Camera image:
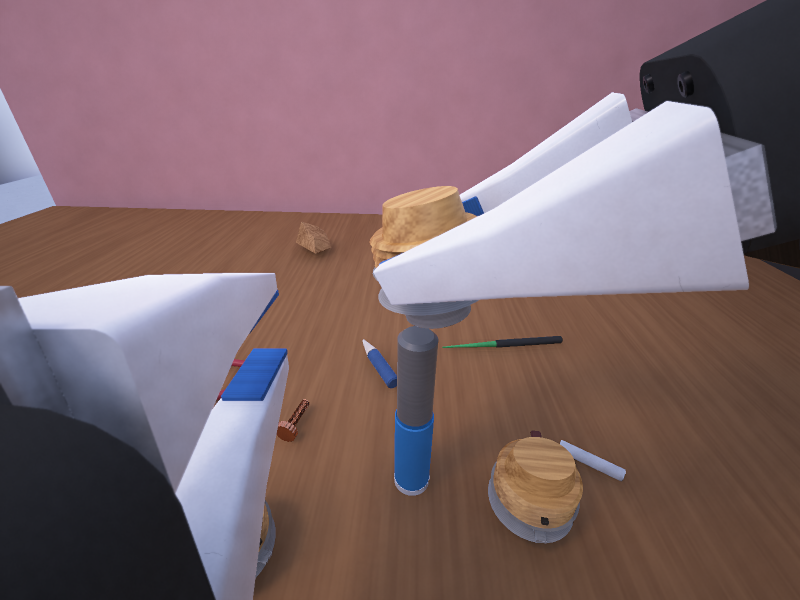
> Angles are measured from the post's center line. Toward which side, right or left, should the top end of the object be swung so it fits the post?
right
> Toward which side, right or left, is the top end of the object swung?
left
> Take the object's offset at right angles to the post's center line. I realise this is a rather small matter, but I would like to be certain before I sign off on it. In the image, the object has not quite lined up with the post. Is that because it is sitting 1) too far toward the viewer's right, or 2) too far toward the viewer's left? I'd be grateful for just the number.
1
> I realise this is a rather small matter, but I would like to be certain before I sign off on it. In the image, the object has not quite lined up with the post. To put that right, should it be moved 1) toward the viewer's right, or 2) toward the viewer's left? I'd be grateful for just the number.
2
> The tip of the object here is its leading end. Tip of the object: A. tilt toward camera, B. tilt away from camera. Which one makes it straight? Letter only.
B
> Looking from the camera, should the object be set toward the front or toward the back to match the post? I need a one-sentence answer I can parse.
It should be set toward the back.
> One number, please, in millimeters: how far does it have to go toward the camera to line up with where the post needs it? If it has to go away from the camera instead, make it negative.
-7.3 mm
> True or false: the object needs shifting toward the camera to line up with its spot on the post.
False
